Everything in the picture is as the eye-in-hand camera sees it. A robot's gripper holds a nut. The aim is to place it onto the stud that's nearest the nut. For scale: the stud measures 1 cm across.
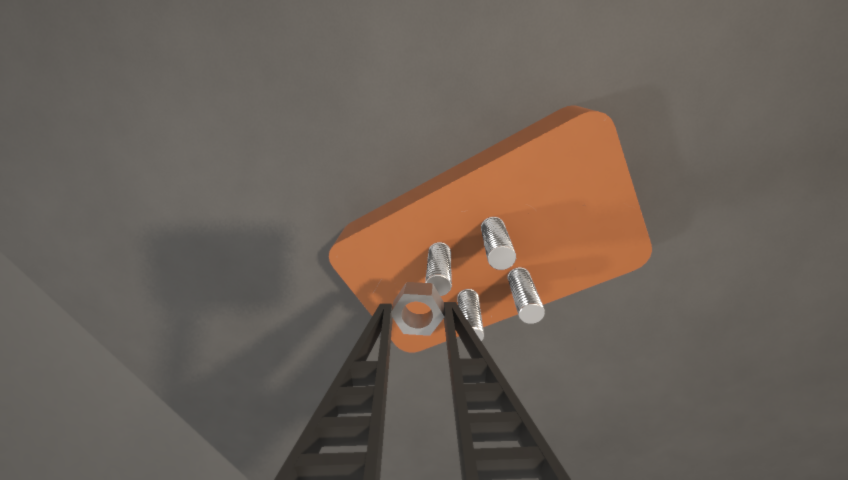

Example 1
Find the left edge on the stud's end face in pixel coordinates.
(425, 285)
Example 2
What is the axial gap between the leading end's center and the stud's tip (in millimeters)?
5 mm
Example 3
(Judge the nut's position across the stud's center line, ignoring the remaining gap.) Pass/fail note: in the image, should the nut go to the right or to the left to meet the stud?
To the right
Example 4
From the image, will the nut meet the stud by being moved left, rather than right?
No
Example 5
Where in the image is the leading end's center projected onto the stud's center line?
(437, 293)
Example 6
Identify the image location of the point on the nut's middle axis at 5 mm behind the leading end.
(418, 309)
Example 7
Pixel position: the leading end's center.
(419, 301)
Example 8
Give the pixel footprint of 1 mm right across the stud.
2.7
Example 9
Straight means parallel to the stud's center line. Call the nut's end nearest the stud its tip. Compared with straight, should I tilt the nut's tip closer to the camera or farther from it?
Closer to the camera.
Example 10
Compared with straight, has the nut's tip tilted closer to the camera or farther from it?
Farther from the camera.
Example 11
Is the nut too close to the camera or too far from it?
Too far
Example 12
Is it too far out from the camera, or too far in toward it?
Too far out from the camera, 4 mm.
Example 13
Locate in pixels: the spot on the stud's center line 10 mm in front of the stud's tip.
(437, 303)
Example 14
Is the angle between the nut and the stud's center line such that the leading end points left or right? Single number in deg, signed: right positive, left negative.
0.9
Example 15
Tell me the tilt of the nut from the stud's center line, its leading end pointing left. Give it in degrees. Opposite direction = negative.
-0.9
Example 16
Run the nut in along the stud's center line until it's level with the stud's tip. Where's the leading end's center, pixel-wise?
(420, 294)
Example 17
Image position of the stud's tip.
(438, 286)
